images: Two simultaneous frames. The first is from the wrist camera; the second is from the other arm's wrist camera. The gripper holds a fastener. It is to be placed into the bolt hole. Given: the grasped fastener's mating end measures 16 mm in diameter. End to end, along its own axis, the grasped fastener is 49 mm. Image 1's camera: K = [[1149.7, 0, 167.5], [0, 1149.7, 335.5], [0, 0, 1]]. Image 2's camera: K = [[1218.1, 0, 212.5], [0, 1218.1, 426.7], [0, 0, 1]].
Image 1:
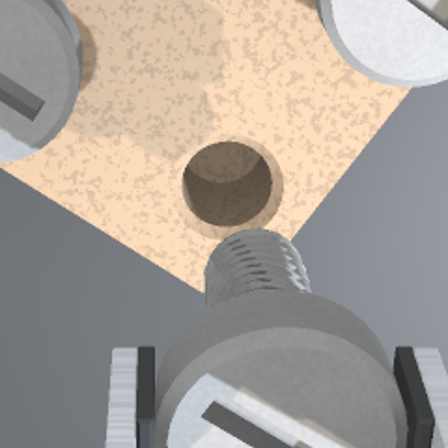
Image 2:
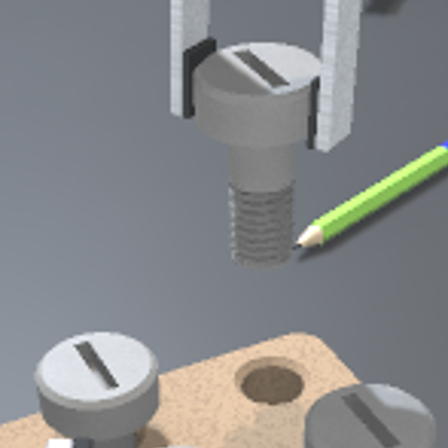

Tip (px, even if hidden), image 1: x=254, y=273
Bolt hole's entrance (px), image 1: x=227, y=188
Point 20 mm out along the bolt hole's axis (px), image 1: x=232, y=229
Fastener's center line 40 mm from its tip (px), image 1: x=275, y=407
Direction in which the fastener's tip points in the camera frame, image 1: [0.00, -0.47, 0.88]
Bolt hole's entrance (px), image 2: x=272, y=379
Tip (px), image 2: x=262, y=254
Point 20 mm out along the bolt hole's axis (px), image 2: x=272, y=319
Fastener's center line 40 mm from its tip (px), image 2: x=260, y=105
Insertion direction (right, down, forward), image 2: [0.03, 0.76, 0.65]
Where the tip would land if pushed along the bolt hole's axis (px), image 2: x=263, y=379
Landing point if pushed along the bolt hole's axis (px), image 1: x=240, y=183
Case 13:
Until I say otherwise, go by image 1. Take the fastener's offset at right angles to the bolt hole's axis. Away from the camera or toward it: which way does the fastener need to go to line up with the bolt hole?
away
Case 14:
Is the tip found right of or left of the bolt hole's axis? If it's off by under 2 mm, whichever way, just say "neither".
Right
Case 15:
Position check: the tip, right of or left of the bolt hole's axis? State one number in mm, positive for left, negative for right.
-2
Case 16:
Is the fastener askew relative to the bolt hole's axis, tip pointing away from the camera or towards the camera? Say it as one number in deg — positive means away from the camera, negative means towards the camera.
0
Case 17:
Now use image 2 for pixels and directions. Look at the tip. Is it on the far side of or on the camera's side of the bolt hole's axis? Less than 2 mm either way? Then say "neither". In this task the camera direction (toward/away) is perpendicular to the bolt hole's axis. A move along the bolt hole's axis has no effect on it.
neither
